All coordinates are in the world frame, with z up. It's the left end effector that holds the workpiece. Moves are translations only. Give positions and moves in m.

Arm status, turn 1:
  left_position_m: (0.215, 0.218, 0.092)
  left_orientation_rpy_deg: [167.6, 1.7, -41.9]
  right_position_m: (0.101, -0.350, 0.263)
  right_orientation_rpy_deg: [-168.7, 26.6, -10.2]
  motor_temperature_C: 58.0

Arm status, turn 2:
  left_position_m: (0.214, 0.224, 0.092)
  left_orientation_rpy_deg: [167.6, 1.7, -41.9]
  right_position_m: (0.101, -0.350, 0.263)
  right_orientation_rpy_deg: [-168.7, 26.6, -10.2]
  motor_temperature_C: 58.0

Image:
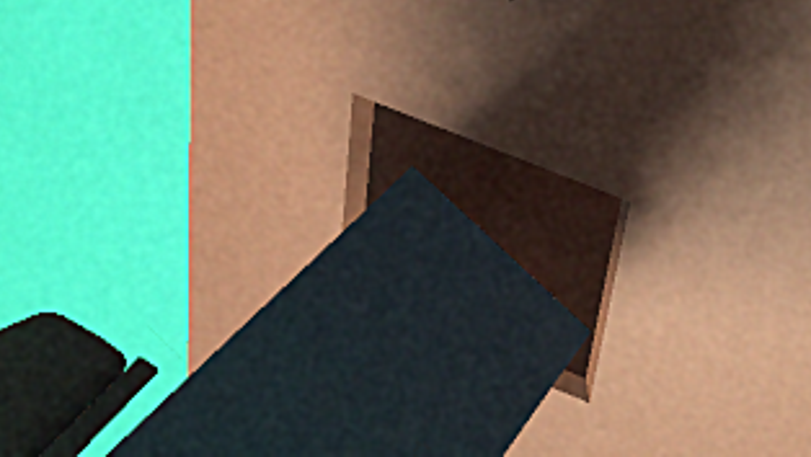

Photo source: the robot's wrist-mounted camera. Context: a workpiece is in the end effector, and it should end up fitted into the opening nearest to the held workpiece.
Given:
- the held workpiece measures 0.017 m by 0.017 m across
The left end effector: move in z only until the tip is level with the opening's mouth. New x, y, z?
(0.214, 0.224, 0.086)
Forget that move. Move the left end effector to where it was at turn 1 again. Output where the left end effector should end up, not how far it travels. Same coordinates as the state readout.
(0.215, 0.218, 0.092)
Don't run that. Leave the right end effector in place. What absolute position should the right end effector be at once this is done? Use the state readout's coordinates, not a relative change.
(0.101, -0.350, 0.263)
